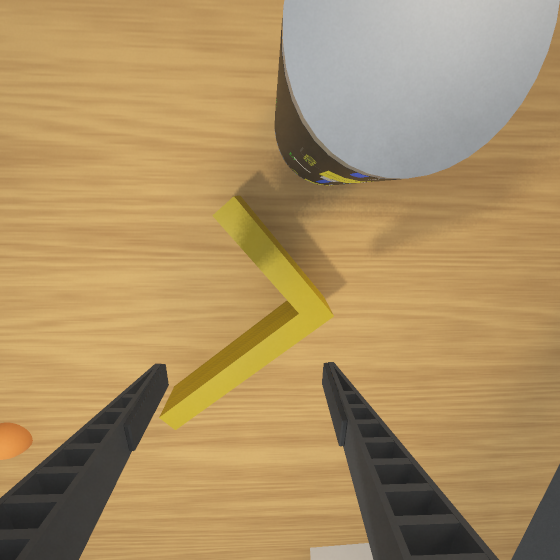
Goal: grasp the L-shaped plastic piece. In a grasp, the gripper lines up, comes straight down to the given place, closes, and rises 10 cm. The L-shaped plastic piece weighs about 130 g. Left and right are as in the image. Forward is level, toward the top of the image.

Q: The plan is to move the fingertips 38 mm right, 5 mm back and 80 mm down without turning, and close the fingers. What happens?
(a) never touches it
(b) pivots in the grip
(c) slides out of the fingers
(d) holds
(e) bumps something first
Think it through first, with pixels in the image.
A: Open fingertips: (260, 306) and (351, 306)
Their height above the table: 19 mm
Way in: clear.
The fingers overlap it by 16 mm from their tips.
Width at the pads: 33 mm
Once gripped, the pads press on it about 20° from head-on.
Weight: about 130 g
Center of mass: (251, 322), 45 mm horizontally from the middle of where it's gripped
The pads can hold that.
Answer: d

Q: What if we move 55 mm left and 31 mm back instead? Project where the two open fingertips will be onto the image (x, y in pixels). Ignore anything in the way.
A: (59, 430) and (207, 428)

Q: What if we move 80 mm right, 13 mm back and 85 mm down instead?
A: (314, 312) and (401, 312)

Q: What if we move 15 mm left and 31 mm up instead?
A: (85, 440) and (295, 435)

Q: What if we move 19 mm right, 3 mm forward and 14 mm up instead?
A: (201, 391) and (375, 388)

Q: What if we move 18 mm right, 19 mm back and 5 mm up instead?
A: (211, 415) and (361, 412)

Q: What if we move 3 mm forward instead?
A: (166, 369) and (322, 367)

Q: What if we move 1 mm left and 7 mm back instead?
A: (168, 388) and (320, 386)
